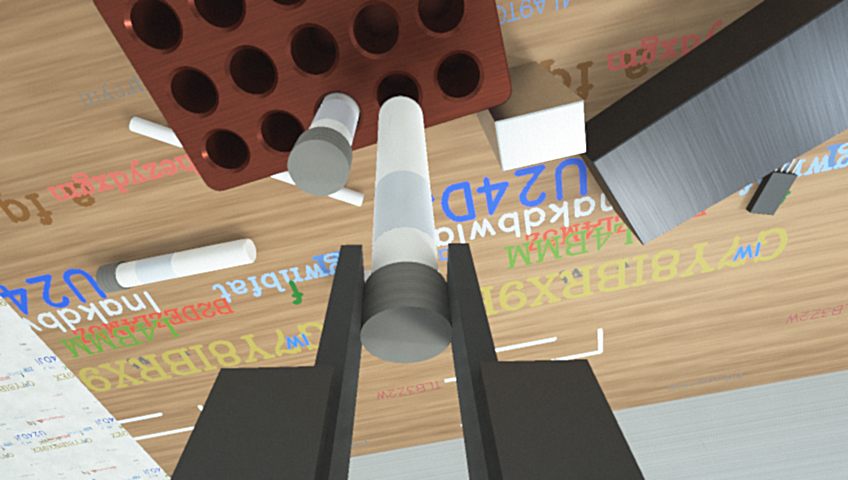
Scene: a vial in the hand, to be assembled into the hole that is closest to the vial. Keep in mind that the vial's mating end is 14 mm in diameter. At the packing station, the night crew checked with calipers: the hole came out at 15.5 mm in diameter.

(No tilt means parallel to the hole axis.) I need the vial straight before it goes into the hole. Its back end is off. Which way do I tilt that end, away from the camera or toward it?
Toward the camera.
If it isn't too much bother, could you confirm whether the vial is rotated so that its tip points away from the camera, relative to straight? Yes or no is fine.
No
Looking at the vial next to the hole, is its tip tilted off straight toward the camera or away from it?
Its tip is tilted off toward the camera.
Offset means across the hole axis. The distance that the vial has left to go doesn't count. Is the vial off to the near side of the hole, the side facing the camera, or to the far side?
far
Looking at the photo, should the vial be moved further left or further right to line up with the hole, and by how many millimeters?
Further left, 1 mm
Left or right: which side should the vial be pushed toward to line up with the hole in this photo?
left
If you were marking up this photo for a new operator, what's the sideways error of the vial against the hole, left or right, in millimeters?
Right, 1 mm
